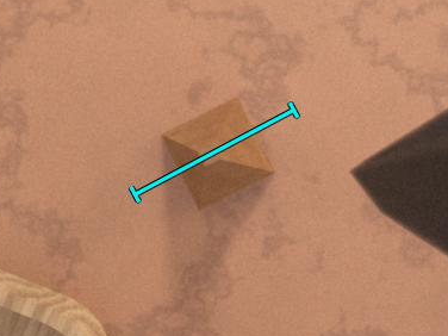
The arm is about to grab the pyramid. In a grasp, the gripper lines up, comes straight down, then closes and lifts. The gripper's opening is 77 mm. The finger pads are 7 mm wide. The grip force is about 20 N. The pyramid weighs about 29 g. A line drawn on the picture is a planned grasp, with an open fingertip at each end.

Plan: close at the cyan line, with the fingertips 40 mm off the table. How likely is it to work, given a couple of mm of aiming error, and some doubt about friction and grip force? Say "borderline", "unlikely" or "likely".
likely
